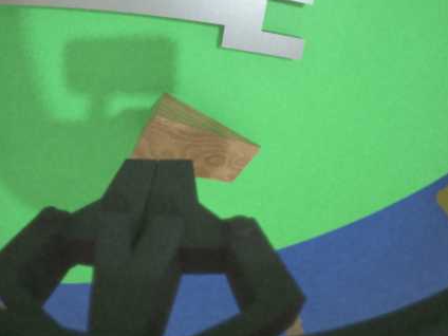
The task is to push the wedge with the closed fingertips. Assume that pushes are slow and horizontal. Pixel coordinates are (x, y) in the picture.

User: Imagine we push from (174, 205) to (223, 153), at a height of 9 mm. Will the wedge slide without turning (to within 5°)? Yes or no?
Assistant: No
